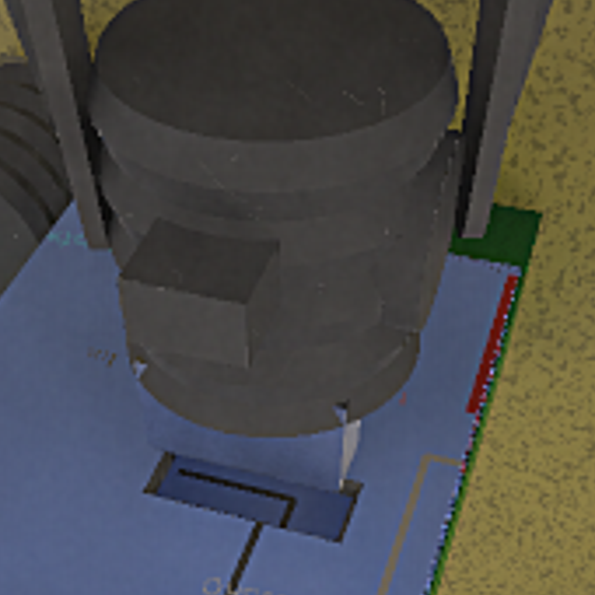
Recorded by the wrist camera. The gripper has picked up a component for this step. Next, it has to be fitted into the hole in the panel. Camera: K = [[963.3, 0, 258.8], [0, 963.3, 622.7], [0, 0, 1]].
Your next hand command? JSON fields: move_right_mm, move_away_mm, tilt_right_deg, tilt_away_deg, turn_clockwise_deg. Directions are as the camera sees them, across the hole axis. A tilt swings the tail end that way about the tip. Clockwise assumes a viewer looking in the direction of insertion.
{"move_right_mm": -0.1, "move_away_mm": 0.3, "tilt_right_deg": 0, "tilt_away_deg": 0, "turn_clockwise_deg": 0}
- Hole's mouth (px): [272, 444]
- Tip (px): [273, 406]
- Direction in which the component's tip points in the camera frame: [0.02, 0.56, 0.83]
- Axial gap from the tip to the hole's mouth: 8.7 mm
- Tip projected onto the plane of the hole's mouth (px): [273, 445]
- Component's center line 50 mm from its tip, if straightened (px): [274, 78]
